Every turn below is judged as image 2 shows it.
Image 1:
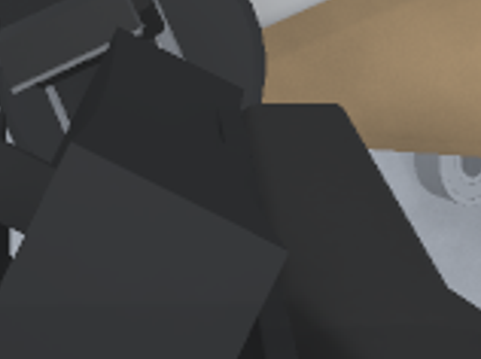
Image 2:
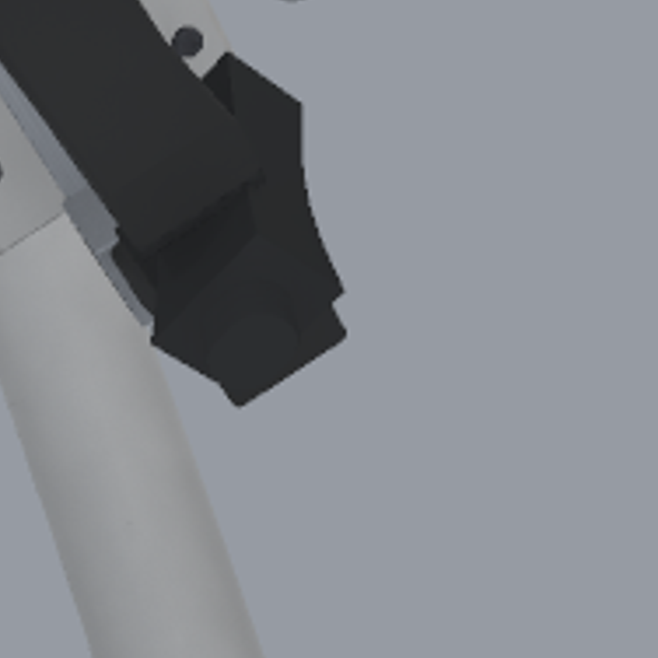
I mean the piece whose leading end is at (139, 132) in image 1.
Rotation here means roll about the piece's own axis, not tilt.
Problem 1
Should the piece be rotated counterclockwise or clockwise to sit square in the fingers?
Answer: Clockwise
